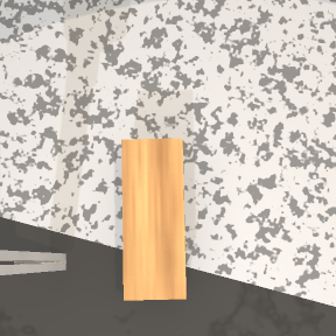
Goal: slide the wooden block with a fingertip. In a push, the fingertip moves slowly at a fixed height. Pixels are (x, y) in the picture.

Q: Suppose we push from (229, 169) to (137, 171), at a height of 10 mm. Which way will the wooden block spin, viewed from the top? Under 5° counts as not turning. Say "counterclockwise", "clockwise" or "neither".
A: counterclockwise
